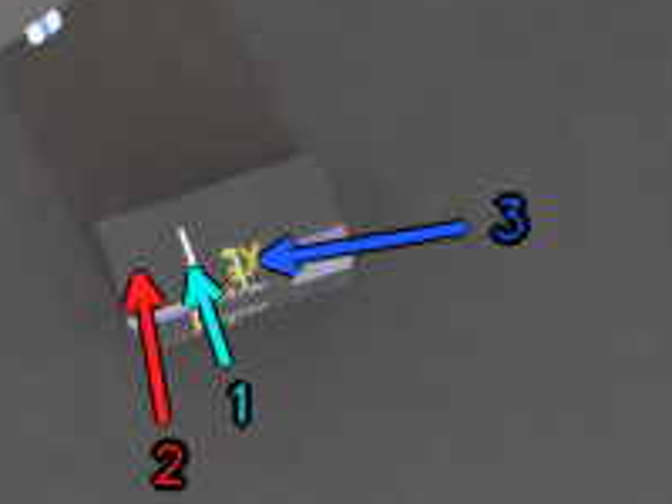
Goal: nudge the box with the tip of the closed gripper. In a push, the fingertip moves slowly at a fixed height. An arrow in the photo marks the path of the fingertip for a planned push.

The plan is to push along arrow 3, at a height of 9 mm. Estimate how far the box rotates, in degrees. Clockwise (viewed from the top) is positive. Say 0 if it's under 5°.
0
